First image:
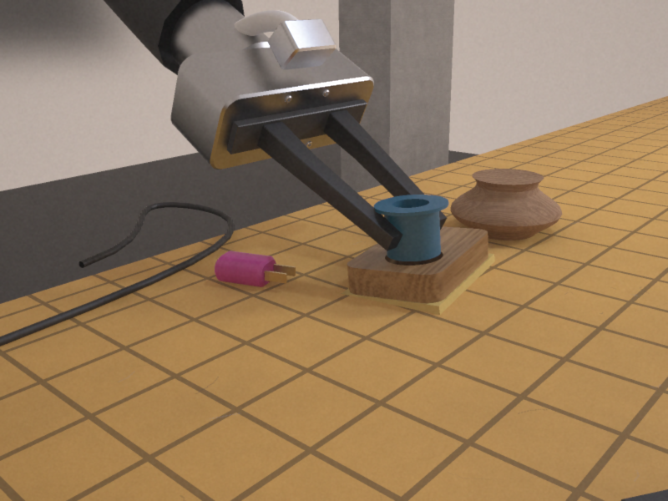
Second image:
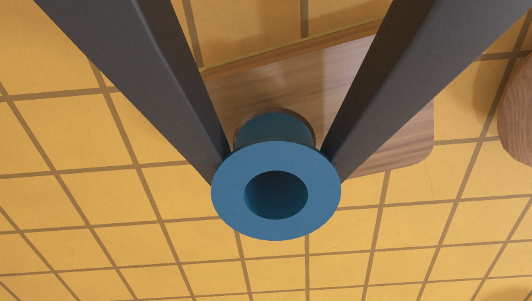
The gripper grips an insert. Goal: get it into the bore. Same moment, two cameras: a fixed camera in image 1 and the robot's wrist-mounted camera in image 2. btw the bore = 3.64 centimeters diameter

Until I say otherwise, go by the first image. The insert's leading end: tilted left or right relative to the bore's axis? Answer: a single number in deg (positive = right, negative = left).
0.0
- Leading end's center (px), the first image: (413, 252)
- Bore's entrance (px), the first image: (413, 256)
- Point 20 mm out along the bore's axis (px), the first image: (412, 225)
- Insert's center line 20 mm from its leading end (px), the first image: (411, 221)
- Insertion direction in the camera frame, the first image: [0.09, 0.95, 0.29]
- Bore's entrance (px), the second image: (274, 144)
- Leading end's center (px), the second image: (274, 147)
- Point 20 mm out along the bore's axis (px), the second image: (275, 172)
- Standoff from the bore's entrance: 2 mm
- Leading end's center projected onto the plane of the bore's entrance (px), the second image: (274, 144)
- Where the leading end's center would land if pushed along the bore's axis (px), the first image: (413, 256)
